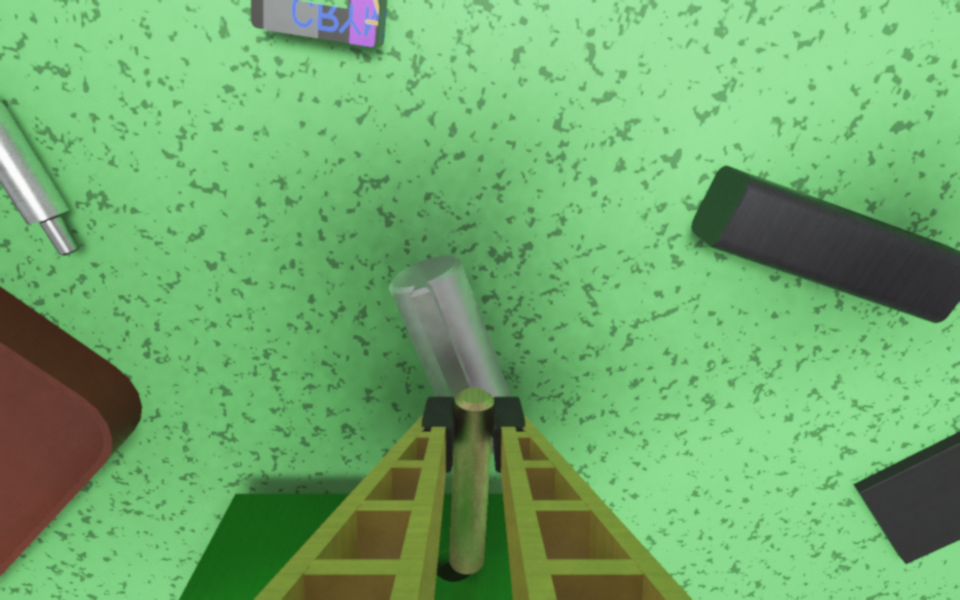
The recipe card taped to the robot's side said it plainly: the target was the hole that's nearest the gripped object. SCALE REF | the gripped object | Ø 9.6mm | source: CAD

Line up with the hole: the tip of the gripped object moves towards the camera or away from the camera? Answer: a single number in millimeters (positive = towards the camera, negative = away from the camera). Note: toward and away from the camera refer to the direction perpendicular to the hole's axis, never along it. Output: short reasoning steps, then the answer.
Leading end at (466, 563), hole at (453, 564)
Gap along the axis ≈ 0.3 mm
Pushed straight in, it lands at (466, 563)
Its miss has a component of 0.2 px away from the camera
Scale that way ≈ 2.91 px/mm
Offset = 0.2 / 2.91 = 0.1 mm
=> 0.1
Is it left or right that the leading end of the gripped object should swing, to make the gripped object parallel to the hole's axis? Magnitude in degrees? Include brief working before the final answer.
Leading end at (466, 563)
50 mm back along its center line: (473, 415)
If it were straight, that would be at (465, 416)
The difference has a component of 8.3 px right
At about 4.02 px/mm, that's 8.3 / 4.02 = 2.1 mm
Its rear end leans asin(2.1 / 50) = 2° that way, so its leading end points left
=> 2 degrees right
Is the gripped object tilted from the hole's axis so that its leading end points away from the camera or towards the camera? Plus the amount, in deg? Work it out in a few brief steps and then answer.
Leading end at (466, 563)
50 mm back along its center line: (473, 415)
If it were straight, that would be at (465, 416)
The difference has a component of 0.2 px away from the camera
At about 2.37 px/mm, that's 0.2 / 2.37 = 0.1 mm
Its rear end leans asin(0.1 / 50) = 0° that way
=> 0 degrees
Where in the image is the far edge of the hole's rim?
(453, 548)
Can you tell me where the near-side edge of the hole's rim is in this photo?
(453, 580)
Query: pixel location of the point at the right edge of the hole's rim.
(473, 563)
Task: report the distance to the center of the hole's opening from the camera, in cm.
17.9 cm
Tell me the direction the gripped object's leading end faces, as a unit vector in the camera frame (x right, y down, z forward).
[-0.04, 0.92, 0.40]
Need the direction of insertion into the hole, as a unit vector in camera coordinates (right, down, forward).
[0.00, 0.92, 0.40]
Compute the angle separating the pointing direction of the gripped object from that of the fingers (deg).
74
